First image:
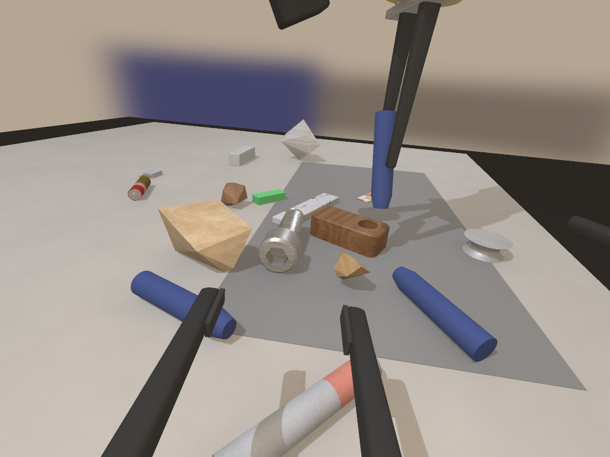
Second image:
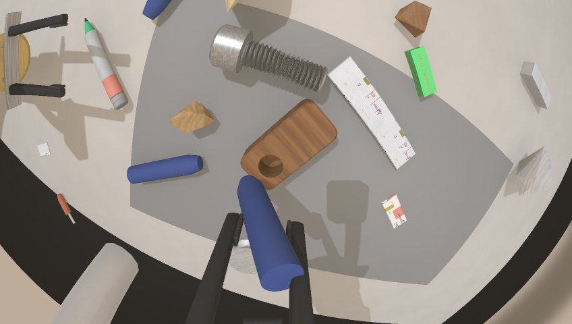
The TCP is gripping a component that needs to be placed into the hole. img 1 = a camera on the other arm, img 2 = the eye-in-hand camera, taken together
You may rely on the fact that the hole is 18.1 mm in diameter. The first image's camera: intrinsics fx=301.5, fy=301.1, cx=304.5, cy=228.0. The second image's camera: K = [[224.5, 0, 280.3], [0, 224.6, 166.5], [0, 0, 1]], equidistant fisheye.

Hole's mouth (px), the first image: [367, 224]
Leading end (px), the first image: [380, 208]
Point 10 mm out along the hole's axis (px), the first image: [369, 214]
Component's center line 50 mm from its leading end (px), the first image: [384, 147]
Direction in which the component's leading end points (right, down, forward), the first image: [-0.02, 0.99, 0.16]
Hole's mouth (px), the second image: [270, 166]
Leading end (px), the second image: [248, 183]
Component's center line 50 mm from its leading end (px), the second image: [265, 233]
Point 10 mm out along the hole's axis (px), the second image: [269, 172]
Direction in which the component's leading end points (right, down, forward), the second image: [-0.28, -0.41, 0.87]
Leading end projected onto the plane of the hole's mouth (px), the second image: [252, 169]
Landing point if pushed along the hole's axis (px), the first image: [376, 230]
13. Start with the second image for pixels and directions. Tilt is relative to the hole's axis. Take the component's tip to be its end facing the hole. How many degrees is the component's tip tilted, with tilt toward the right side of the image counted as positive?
-17°
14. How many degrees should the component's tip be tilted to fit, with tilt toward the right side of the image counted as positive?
17°
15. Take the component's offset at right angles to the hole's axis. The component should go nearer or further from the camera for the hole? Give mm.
Nearer, 5.6 mm.
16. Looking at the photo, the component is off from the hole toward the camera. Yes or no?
No
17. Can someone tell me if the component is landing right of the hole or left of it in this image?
It's landing left of it.
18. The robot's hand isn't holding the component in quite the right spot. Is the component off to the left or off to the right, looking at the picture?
It's off to the left.
